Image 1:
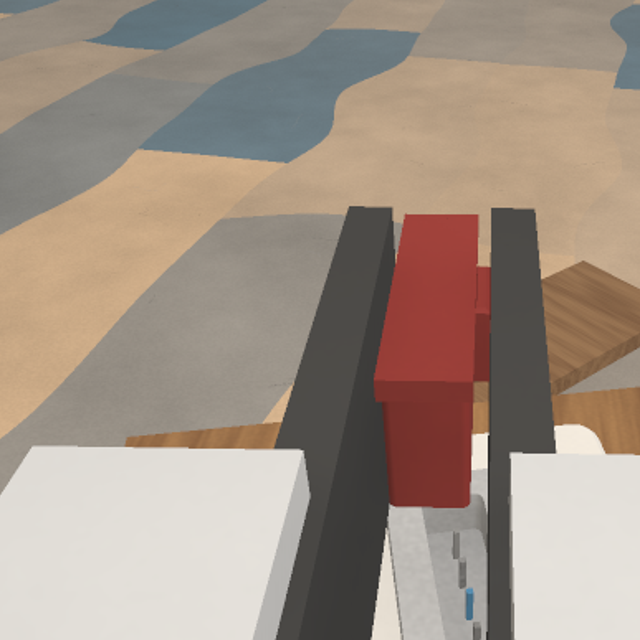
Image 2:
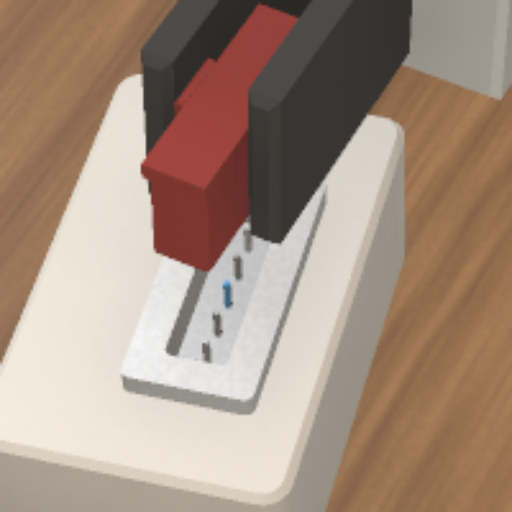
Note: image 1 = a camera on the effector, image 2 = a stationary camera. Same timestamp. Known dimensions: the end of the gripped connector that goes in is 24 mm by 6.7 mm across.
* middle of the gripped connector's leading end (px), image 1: (437, 412)
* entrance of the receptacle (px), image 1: (470, 581)
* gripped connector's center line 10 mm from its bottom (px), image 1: (435, 326)
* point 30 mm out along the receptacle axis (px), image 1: (478, 344)
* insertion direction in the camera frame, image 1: [-0.03, 0.86, 0.51]
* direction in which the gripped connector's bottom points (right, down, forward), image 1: [0.00, 0.84, 0.55]
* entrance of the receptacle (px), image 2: (226, 274)
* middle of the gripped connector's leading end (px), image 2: (234, 186)
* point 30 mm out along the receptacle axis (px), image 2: (211, 96)
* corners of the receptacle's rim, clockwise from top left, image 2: (225, 187), (286, 199), (226, 366), (163, 353)
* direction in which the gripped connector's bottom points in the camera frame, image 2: [-0.04, 0.65, 0.76]
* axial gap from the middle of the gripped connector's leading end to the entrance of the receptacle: 20 mm
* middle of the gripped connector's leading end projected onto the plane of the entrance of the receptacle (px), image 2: (243, 302)
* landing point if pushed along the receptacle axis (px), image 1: (437, 559)
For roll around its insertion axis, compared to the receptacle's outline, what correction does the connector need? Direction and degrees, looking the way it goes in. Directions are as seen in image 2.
Counterclockwise 12°
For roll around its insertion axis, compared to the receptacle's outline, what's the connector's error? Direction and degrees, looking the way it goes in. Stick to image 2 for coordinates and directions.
Clockwise 12°
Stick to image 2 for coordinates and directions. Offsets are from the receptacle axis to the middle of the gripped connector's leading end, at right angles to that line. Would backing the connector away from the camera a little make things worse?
No
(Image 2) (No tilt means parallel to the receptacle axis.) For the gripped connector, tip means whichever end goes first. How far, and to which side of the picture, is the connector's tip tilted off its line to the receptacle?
2° to the left
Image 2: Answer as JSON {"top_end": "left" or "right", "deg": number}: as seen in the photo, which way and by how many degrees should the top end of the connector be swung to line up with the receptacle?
{"top_end": "left", "deg": 2}
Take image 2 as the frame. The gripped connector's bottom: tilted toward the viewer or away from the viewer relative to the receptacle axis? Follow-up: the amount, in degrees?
1 degree toward
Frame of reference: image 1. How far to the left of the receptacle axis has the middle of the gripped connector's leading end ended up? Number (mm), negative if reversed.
4
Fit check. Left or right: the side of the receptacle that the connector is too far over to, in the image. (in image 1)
Left
